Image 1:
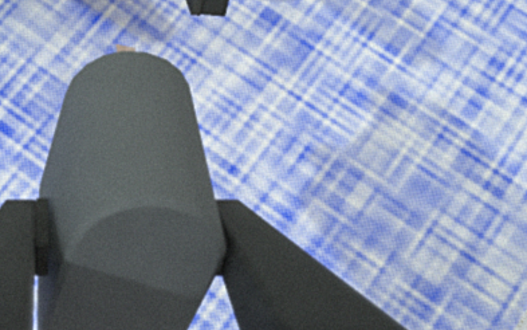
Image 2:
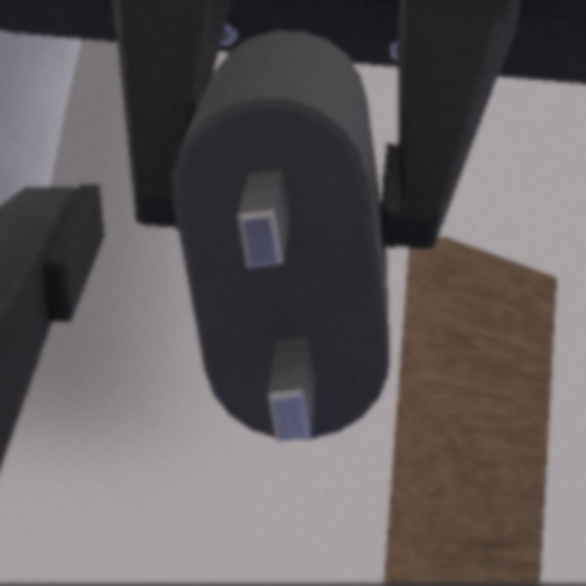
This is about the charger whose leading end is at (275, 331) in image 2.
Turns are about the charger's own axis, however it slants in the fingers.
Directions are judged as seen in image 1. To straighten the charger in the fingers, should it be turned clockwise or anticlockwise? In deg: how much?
13 deg anticlockwise
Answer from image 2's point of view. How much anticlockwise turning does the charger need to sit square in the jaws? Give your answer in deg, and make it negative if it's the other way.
-13
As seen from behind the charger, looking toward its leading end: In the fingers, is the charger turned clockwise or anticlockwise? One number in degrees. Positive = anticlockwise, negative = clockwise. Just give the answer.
-13
